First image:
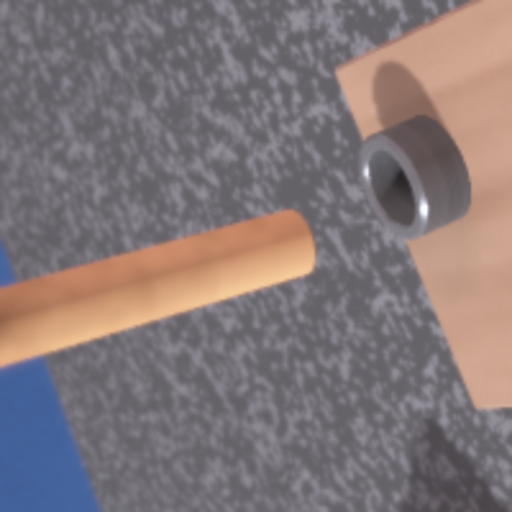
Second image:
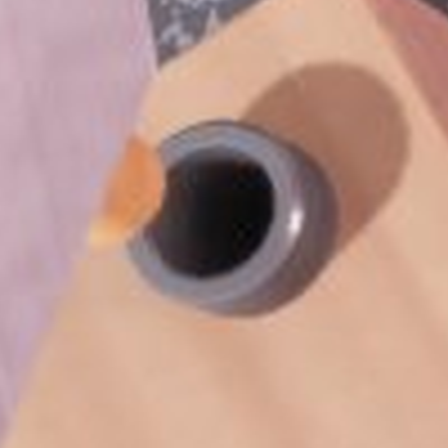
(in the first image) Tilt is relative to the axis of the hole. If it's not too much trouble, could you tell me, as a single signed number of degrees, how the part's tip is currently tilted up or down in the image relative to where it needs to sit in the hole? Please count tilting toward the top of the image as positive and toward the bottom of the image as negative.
-7°

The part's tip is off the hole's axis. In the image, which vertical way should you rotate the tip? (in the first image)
Up

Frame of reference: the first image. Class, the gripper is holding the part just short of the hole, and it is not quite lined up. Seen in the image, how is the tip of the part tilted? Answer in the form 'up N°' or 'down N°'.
down 7°

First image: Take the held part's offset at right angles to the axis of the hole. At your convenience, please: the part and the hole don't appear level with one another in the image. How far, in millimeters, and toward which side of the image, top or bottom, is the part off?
Toward the bottom, 1 mm

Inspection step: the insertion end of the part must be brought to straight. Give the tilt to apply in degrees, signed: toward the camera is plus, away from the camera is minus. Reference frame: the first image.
4°
